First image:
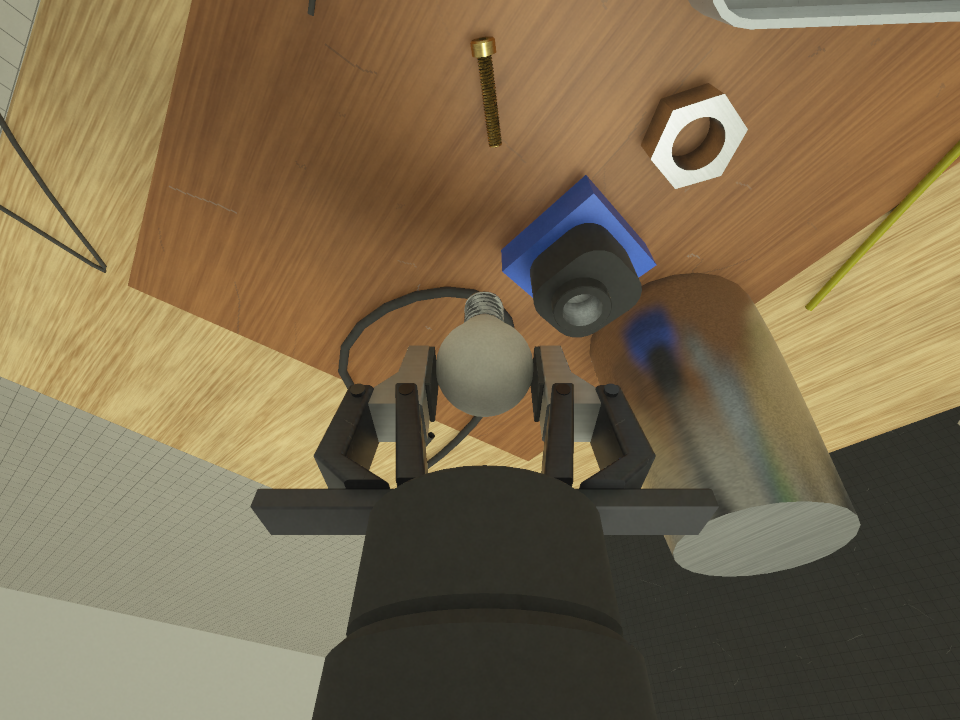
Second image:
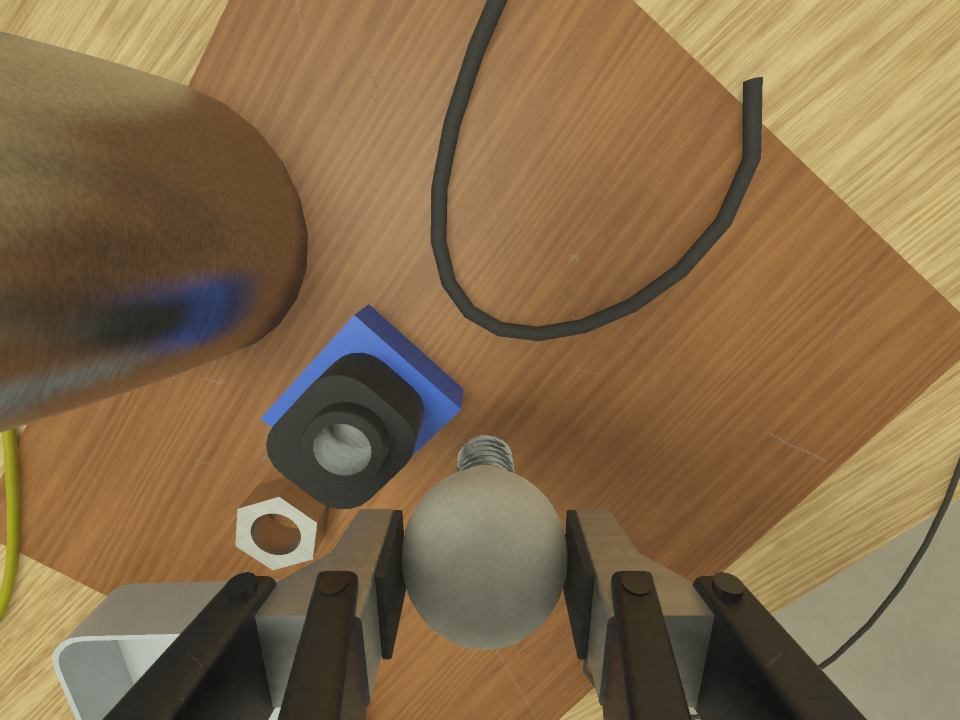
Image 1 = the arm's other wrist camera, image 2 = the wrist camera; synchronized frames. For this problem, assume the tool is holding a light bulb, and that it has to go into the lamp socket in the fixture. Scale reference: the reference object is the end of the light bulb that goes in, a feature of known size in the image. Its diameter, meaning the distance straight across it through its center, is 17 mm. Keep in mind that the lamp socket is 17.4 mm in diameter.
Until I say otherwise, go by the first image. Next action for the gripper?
Move the light bulb 41.9 mm right and 10.1 mm to the far side. Then guide it straight in.
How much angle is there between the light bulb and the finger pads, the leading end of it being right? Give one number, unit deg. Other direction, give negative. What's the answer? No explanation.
0
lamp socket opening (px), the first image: (582, 310)
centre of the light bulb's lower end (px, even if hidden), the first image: (483, 306)
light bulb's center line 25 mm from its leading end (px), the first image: (484, 344)
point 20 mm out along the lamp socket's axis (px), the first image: (590, 341)
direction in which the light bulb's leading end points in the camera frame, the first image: [-0.01, -0.67, 0.74]
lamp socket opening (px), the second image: (342, 450)
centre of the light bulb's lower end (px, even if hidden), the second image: (485, 458)
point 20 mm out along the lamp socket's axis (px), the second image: (318, 488)
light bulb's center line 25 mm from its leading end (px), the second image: (485, 512)
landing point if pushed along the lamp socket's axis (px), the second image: (485, 457)
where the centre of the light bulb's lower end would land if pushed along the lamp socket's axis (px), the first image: (483, 305)
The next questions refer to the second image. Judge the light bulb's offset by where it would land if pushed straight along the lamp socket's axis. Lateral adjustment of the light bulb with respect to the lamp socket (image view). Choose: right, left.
Left
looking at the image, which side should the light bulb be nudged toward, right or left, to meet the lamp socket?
left
